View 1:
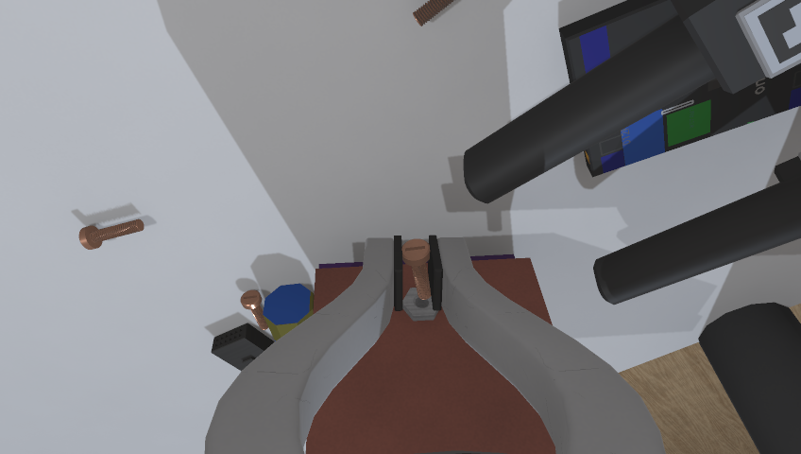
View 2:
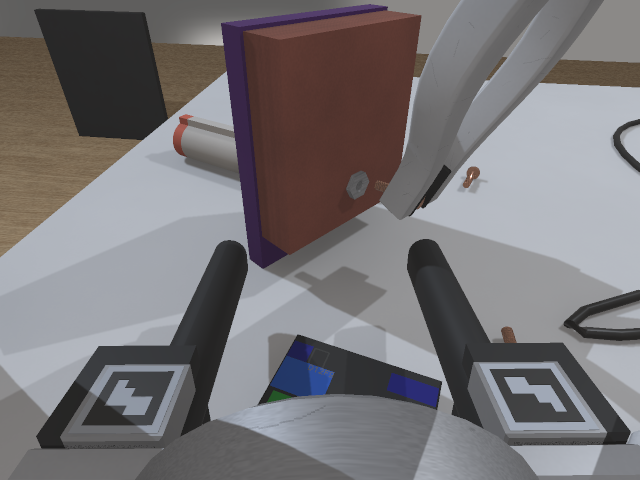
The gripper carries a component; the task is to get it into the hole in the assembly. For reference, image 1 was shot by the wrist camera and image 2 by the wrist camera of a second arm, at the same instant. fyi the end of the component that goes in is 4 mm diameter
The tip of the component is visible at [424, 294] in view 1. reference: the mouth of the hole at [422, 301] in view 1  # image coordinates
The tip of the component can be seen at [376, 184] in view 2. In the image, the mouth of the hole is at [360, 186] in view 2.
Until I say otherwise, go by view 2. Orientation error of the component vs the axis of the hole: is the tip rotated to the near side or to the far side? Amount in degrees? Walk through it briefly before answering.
Tip at [376, 184]
10 mm back along its center line: [399, 192]
If it were straight, that would be at [396, 193]
The difference has a component of 1.8 px to the far side
At about 1.21 px/mm, that's 1.8 / 1.21 = 1.5 mm
Its tail end leans asin(1.5 / 10) = 9° that way, so its tip points to the near side
Answer: 9° to the near side
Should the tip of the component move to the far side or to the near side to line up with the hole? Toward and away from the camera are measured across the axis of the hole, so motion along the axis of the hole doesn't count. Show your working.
View 2: tip at [376, 184], hole at [360, 186]
View 1: tip at [424, 294], hole at [422, 301]
Let g be the gap along the axis, d the offset away from view 2's camera, and s the offset downward in view 2
s ≈ -3.3 mm
In view 2 it looks 5.7 mm out along the axis: 0.84 g + 0.54 d + 0.01 s = 5.7
In view 1 it looks 0.7 mm across the axis (right is positive): -0.9 d + 0.44 s = 0.7
Solving: g = 8.4 mm, d = -2.4 mm
Answer: Far side
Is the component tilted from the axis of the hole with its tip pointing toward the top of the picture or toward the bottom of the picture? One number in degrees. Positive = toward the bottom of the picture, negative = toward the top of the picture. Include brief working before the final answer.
Tip at [376, 184]
10 mm back along its center line: [399, 192]
If it were straight, that would be at [396, 193]
The difference has a component of 2.3 px toward the top of the picture
At about 2.62 px/mm, that's 2.3 / 2.62 = 0.9 mm
Its tail end leans asin(0.9 / 10) = 5° that way, so its tip points toward the bottom of the picture
Answer: +5
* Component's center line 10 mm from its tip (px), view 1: [420, 271]
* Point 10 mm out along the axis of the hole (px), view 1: [423, 279]
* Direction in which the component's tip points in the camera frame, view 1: [0.16, 0.69, 0.70]
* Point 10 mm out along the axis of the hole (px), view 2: [378, 195]
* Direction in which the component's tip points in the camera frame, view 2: [-0.82, -0.36, 0.45]
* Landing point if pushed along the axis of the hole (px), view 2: [360, 177]
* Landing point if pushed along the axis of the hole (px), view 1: [423, 312]
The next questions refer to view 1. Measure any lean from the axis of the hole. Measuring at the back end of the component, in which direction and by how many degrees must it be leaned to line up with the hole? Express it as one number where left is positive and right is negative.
-10°
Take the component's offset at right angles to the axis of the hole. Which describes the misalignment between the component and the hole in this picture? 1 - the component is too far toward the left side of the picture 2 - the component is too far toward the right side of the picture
2
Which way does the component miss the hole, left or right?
right
